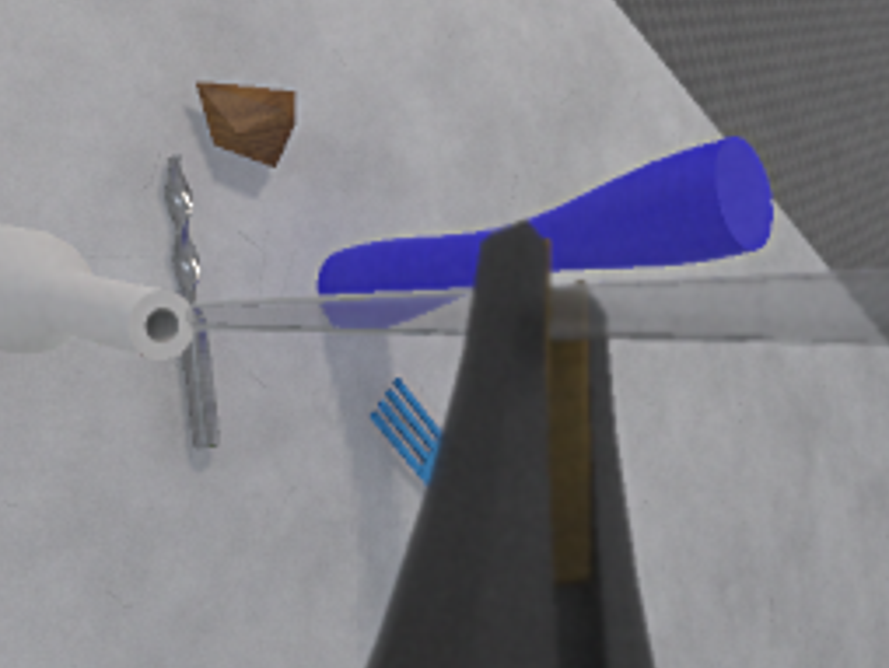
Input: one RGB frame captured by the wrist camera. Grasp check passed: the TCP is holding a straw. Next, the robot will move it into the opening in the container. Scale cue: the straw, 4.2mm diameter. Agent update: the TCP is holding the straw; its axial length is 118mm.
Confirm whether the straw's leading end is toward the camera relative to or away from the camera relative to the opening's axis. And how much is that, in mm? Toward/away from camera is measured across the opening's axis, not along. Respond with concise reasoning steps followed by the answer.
Leading end at (200, 315), opening at (162, 325)
Gap along the axis ≈ 9.6 mm
Pushed straight in, it lands at (168, 308)
Its miss has a component of 1.8 px away from the camera
Scale that way ≈ 6.23 px/mm
Offset = 1.8 / 6.23 = 0.3 mm
Answer: 0.3 mm away

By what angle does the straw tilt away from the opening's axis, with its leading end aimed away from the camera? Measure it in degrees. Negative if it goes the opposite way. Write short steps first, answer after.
Leading end at (200, 315)
50 mm back along its center line: (355, 313)
If it were straight, that would be at (426, 365)
The difference has a component of 74.3 px toward the camera
At about 7.21 px/mm, that's 74.3 / 7.21 = 10.3 mm
Its tail end leans asin(10.3 / 50) = 12° that way, so its leading end points away from the camera
Answer: 12

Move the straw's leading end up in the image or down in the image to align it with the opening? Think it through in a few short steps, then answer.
Leading end at (200, 315), opening at (162, 325)
Gap along the axis ≈ 9.6 mm
Pushed straight in, it lands at (168, 308)
Its miss has a component of 17.8 px up in the image
Scale that way ≈ 6.67 px/mm
Offset = 17.8 / 6.67 = 2.7 mm
Answer: down

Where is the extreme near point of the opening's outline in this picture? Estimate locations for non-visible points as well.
(146, 321)

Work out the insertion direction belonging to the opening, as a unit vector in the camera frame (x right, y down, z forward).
[-0.71, -0.14, 0.69]

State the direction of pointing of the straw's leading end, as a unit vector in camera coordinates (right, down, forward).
[-0.57, -0.03, 0.82]

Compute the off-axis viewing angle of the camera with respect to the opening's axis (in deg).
28

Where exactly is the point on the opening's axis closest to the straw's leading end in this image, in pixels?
(194, 333)
